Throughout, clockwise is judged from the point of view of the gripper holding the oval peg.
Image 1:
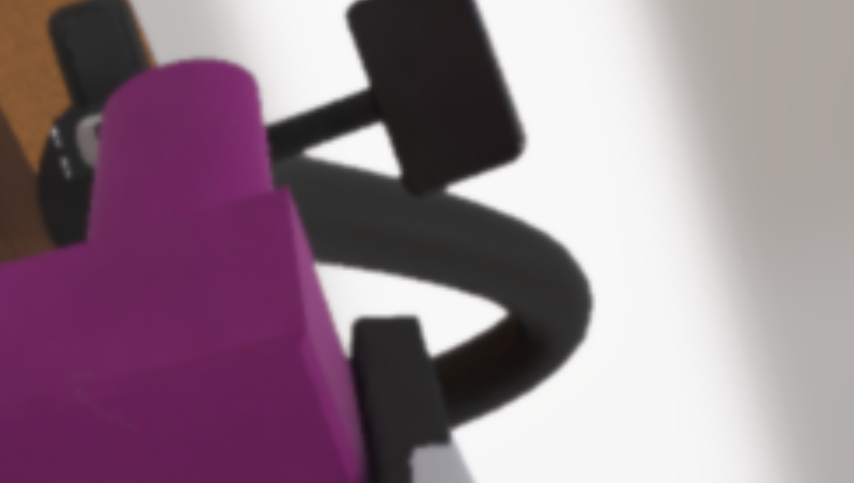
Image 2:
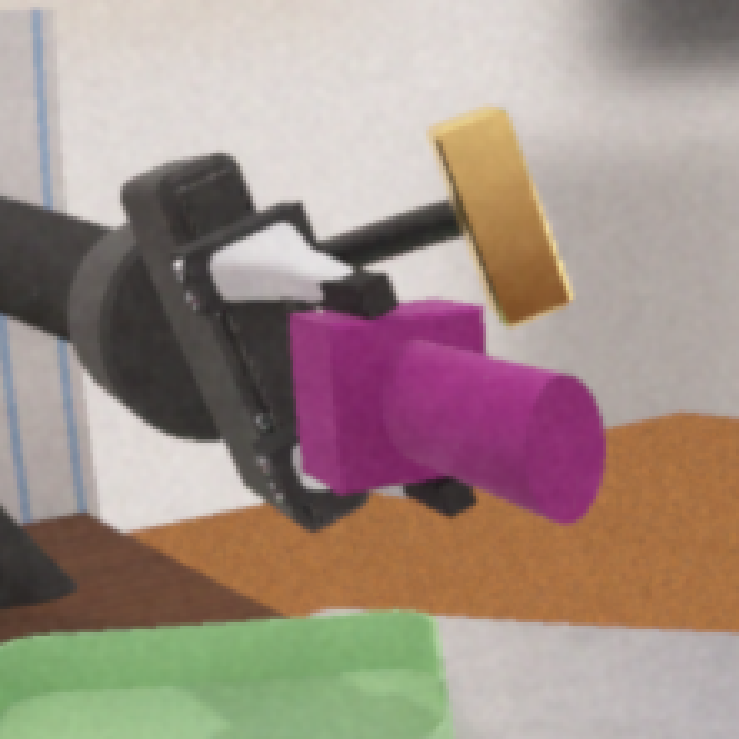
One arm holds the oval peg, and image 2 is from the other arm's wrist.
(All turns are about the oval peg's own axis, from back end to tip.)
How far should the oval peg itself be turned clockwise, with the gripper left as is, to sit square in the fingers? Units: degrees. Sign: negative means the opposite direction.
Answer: +19
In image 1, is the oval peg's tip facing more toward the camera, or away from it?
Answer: away
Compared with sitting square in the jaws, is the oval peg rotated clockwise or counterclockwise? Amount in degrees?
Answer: counterclockwise, 19°
